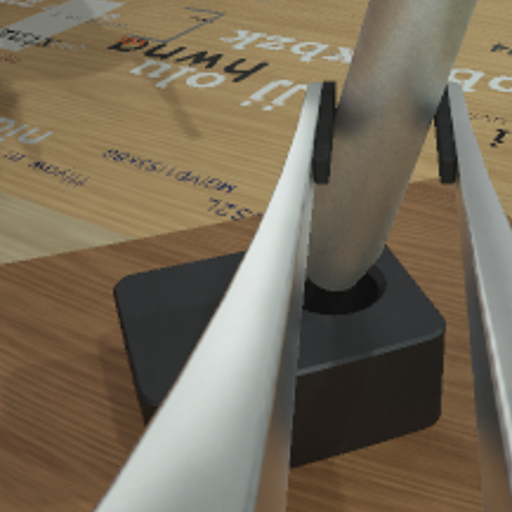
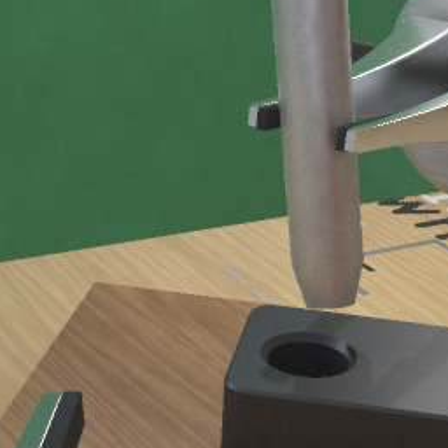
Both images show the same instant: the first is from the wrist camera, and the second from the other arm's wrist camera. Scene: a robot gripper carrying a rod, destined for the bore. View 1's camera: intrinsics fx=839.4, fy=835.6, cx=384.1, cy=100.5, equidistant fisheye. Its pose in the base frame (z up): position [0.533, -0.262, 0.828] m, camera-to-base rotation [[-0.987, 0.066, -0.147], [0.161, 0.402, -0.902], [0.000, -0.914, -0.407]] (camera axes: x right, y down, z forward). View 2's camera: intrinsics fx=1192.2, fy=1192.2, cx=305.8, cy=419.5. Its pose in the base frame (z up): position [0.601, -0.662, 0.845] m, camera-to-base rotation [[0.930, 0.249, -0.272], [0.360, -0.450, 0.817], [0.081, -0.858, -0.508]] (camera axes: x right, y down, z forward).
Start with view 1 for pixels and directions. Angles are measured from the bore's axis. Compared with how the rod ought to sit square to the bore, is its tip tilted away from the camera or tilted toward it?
Away from the camera
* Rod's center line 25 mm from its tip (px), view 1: (360, 185)
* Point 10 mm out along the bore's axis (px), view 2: (312, 316)
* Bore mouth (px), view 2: (308, 354)
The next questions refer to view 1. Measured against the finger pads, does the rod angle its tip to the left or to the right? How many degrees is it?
16° left
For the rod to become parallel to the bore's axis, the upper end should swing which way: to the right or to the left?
Left
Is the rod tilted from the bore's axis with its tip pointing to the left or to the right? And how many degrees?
15° left
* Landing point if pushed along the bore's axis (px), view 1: (332, 306)
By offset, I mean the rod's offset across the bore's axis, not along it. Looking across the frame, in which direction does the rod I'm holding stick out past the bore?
To the left.
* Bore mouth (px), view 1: (335, 283)
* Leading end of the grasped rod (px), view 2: (330, 304)
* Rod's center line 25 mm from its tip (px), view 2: (323, 201)
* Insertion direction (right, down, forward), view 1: [0.00, 0.91, 0.41]
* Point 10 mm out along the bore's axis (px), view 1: (333, 248)
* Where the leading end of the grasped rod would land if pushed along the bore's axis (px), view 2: (326, 341)
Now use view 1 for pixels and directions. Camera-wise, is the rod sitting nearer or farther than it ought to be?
nearer
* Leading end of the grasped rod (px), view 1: (331, 270)
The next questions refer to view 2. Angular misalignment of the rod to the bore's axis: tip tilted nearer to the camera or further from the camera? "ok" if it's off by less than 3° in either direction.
Nearer
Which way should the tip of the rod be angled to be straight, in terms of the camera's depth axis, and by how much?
Away from the camera, 16°
